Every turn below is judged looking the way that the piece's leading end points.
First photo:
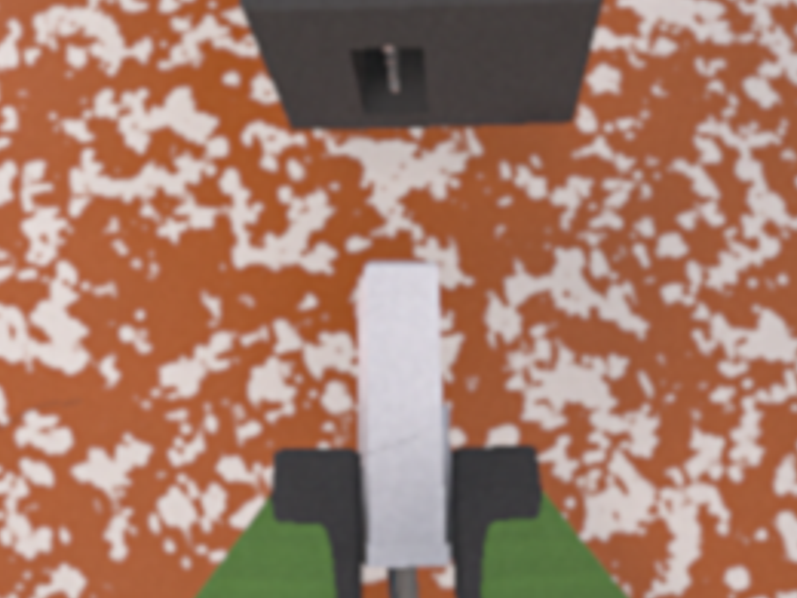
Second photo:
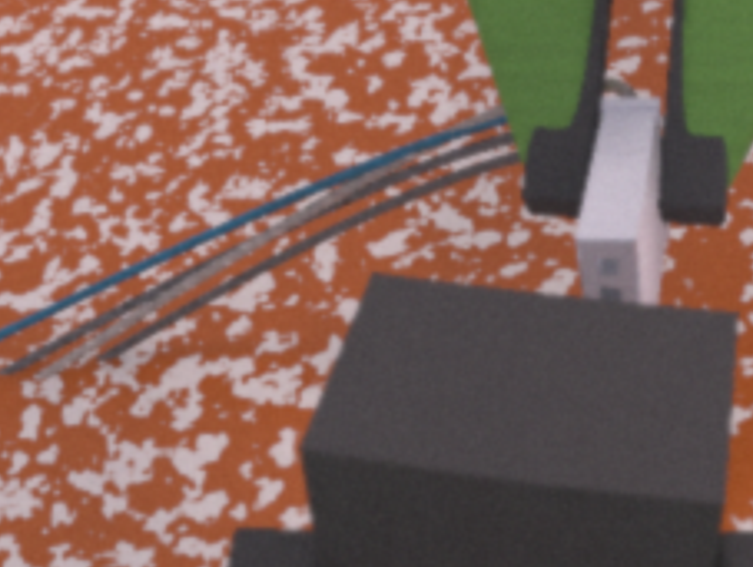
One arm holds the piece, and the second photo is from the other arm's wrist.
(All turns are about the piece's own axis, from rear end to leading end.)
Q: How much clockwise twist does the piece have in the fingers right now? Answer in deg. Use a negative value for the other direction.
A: 4.5

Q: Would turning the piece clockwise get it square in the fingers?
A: No
